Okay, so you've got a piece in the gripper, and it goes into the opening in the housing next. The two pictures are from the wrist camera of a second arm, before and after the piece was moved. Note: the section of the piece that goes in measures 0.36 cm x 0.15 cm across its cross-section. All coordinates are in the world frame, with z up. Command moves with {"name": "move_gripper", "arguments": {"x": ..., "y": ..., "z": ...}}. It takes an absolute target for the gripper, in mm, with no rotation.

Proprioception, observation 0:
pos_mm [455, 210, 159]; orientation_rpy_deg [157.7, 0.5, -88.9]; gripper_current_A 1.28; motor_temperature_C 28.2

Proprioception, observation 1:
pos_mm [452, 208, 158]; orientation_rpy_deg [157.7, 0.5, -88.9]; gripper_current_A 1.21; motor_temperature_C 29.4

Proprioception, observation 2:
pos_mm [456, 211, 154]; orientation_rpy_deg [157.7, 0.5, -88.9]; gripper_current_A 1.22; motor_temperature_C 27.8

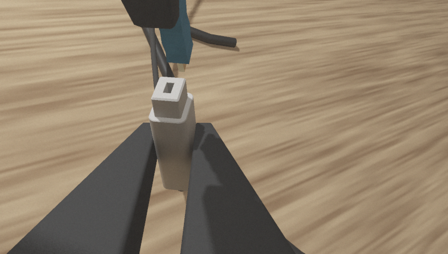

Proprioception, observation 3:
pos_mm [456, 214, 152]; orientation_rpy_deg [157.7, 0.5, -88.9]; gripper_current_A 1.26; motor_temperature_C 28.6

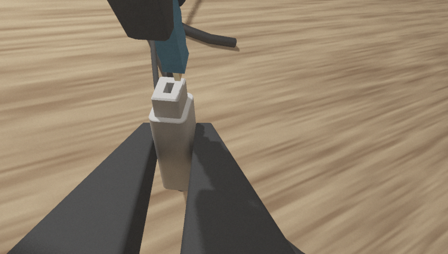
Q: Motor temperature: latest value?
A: 28.6 C
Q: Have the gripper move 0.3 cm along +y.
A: {"name": "move_gripper", "arguments": {"x": 456, "y": 217, "z": 152}}
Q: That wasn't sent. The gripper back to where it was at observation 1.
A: {"name": "move_gripper", "arguments": {"x": 452, "y": 208, "z": 158}}
